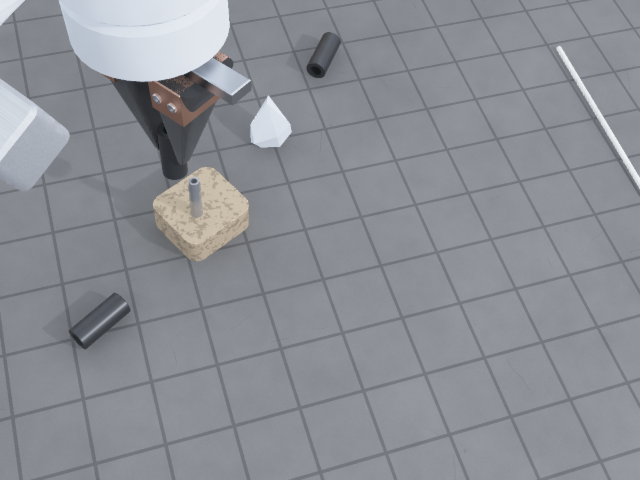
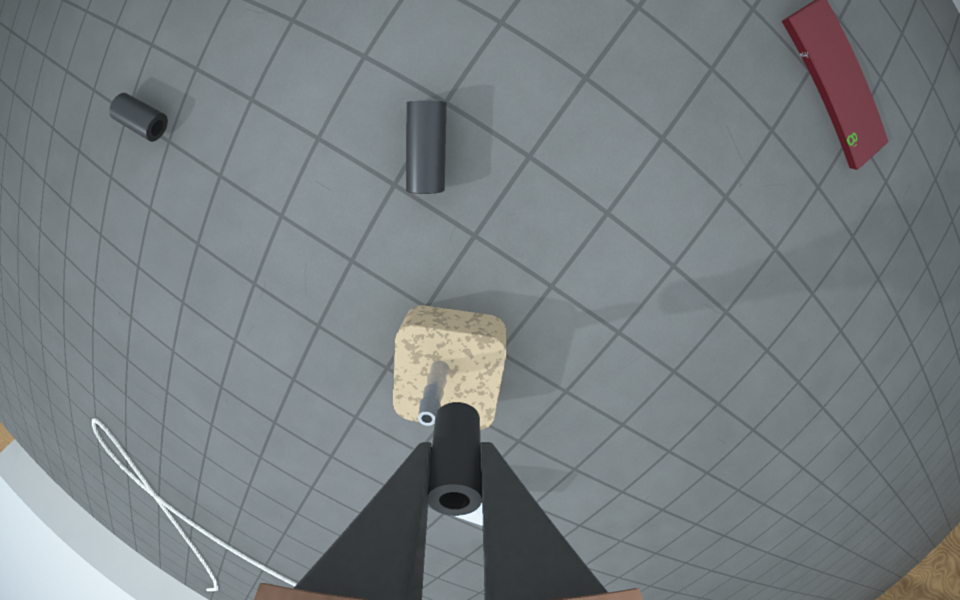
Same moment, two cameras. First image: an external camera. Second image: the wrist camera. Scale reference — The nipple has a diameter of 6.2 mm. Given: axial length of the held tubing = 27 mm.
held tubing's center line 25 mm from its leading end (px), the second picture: [454, 494]
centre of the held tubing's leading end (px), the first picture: [175, 171]
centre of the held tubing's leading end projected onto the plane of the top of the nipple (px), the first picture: [175, 174]
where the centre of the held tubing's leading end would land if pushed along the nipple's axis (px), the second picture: [458, 411]
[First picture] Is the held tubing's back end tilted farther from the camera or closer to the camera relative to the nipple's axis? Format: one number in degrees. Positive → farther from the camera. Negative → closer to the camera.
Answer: 6
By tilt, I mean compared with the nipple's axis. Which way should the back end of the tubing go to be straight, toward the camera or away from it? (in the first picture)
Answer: Toward the camera, by 6°.
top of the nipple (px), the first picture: [193, 180]
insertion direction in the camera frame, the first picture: [-0.07, 0.54, 0.84]
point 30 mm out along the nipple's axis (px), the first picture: [190, 139]
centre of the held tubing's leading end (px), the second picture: [457, 418]
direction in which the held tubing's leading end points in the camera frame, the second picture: [-0.02, -0.45, 0.89]
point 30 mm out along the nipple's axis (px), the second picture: [405, 502]
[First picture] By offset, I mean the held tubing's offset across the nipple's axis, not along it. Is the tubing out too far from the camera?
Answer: Yes
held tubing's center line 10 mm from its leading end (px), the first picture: [173, 156]
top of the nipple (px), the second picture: [426, 418]
